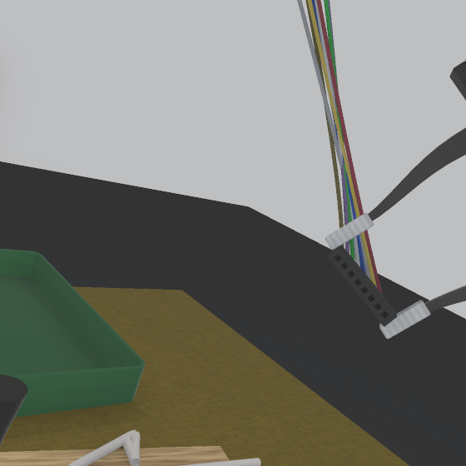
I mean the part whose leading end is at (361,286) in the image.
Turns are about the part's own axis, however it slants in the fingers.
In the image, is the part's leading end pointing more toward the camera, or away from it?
Toward
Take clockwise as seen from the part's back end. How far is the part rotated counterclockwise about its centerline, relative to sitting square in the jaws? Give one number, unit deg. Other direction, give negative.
-8
